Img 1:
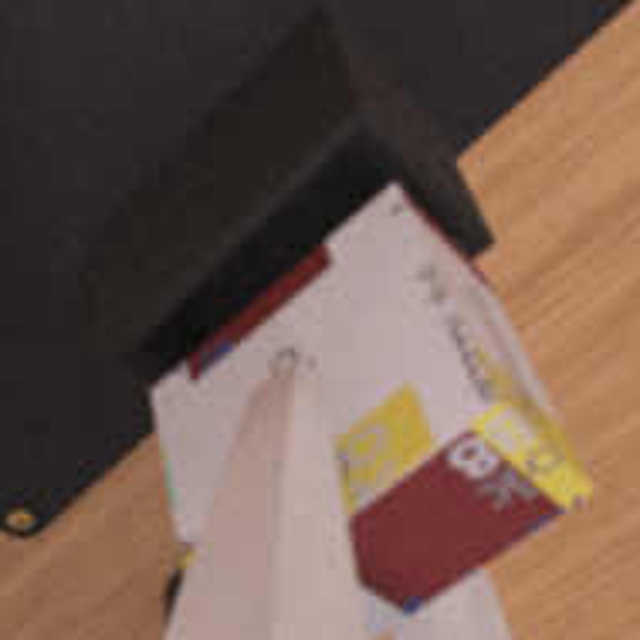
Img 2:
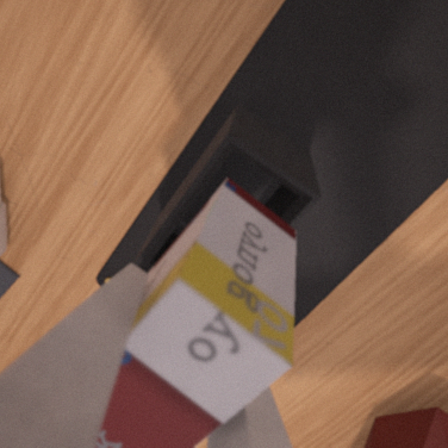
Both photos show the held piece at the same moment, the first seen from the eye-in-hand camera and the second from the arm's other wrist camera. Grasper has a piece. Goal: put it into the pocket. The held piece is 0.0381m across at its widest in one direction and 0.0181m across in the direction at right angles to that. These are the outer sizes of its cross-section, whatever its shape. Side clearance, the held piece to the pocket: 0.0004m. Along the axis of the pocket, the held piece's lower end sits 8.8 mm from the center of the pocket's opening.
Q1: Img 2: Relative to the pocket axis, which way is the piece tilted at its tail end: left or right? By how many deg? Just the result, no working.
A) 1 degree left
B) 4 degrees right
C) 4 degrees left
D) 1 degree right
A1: C

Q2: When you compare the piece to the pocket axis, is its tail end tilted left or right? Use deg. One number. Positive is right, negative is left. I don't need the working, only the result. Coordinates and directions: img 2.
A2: -4

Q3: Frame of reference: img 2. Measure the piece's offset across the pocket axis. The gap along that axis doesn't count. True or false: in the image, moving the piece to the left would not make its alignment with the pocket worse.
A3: False

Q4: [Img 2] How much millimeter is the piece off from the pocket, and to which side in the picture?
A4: 0.7 mm to the left

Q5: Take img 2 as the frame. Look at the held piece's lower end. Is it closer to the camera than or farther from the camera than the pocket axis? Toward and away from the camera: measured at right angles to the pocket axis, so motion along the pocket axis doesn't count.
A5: farther

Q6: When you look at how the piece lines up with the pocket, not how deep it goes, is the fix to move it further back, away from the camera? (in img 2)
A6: No

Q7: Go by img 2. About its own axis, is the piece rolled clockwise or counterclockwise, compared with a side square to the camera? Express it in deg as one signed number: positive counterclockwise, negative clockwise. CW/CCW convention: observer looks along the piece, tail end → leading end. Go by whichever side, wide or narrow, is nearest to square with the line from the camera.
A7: -18

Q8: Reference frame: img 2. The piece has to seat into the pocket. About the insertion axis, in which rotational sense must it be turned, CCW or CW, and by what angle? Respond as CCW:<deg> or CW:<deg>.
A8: CCW:2

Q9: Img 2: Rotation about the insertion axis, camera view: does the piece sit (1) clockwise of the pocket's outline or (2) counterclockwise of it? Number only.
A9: 1

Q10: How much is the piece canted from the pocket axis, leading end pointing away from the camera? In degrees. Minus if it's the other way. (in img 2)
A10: 2

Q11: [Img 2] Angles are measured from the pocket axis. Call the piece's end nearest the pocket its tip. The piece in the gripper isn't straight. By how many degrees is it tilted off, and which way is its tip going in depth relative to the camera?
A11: 2°, tip away from the camera
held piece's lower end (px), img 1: [317, 332]
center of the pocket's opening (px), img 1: [295, 301]
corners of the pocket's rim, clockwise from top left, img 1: [135, 358], [360, 145], [459, 244], [241, 431]
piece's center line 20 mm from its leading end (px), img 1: [355, 446]
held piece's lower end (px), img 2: [209, 262]
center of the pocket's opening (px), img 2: [218, 235]
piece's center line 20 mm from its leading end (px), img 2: [185, 322]
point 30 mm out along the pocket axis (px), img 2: [197, 325]
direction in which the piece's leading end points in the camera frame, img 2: [0.21, -0.30, 0.93]
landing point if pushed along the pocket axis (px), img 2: [214, 241]
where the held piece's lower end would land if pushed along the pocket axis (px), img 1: [306, 291]

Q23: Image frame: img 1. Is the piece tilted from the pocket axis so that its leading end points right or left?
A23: left

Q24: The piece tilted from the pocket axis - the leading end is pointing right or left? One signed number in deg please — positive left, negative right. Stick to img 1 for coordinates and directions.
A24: 3
